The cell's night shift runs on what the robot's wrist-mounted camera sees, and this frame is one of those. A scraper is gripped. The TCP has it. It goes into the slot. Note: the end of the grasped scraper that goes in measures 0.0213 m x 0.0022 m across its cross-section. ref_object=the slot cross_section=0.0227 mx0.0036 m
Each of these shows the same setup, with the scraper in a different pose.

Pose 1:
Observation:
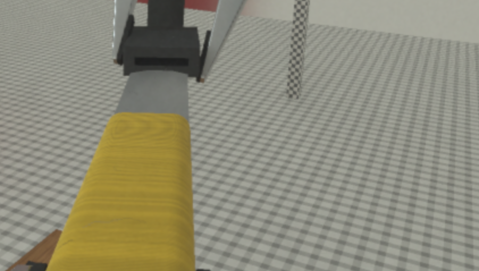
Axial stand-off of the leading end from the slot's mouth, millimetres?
Hard to tell from nearly end-on: probably 15 to 40 mm. A side view would help.

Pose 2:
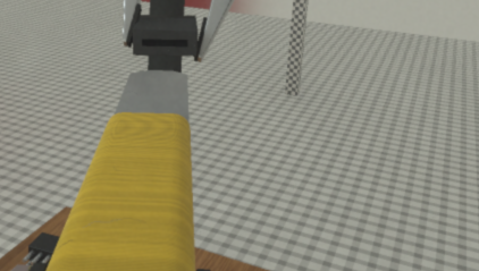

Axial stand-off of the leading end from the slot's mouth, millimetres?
Hard to tell from nearly end-on: probably 59 to 89 mm. A side view would help.

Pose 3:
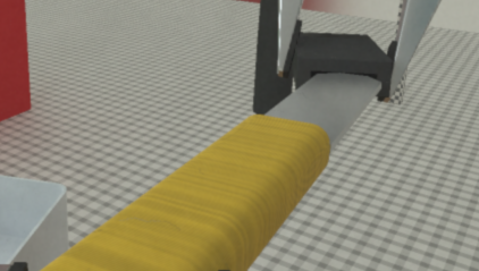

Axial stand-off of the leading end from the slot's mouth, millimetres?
Hard to tell from nearly end-on: probably 0 to 21 mm. A side view would help.

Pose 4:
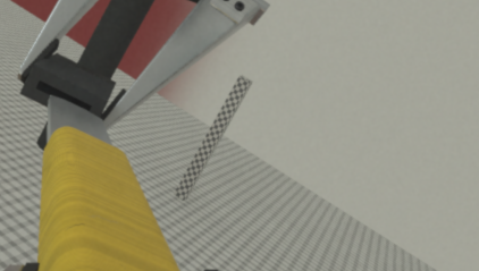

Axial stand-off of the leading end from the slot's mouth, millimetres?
Hard to tell from nearly end-on: probably 0 to 22 mm. A side view would help.

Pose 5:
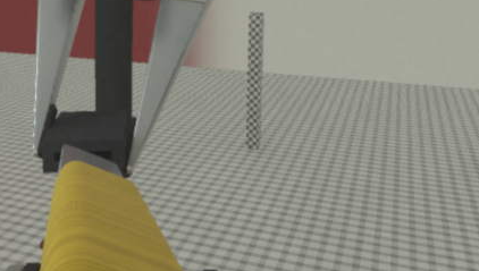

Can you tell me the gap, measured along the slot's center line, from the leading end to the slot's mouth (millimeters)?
3
